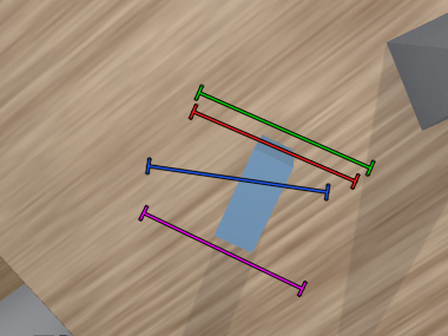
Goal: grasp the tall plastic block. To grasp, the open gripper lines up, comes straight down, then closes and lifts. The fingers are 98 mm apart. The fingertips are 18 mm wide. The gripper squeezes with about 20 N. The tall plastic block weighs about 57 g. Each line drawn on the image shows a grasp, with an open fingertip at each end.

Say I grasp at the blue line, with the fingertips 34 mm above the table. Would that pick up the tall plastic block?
Yes.
